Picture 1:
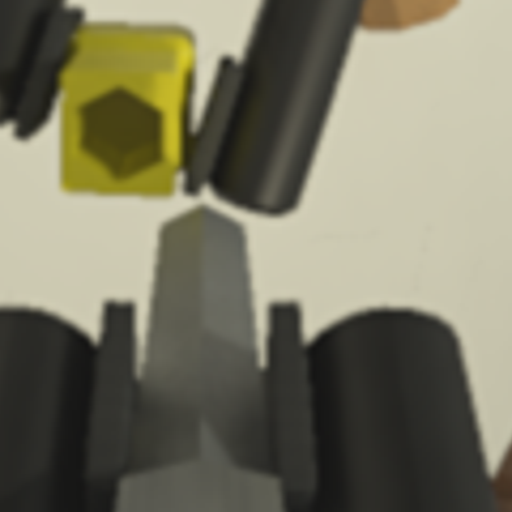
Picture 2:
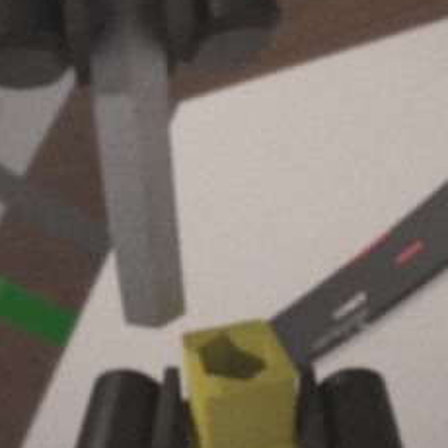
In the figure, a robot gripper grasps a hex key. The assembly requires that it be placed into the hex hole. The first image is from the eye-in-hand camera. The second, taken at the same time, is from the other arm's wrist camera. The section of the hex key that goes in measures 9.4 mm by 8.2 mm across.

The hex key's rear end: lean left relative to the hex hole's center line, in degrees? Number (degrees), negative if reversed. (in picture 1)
0

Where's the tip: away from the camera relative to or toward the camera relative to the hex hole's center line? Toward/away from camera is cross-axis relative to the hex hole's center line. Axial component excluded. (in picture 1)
Away

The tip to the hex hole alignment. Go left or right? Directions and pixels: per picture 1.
Left

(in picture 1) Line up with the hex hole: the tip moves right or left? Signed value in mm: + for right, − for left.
-9.4

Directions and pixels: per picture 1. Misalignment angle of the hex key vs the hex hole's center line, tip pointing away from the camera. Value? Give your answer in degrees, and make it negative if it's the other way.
0

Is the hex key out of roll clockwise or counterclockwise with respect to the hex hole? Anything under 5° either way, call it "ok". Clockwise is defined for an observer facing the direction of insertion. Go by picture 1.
ok
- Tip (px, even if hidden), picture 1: [202, 245]
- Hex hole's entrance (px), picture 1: [118, 134]
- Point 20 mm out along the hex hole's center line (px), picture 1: [99, 194]
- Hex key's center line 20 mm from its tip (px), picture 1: [201, 326]
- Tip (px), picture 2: [153, 312]
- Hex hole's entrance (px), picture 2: [235, 354]
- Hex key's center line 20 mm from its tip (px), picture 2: [137, 175]
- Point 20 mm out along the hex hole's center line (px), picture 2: [228, 206]
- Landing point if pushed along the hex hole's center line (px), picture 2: [154, 316]
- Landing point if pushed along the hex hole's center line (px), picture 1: [202, 243]
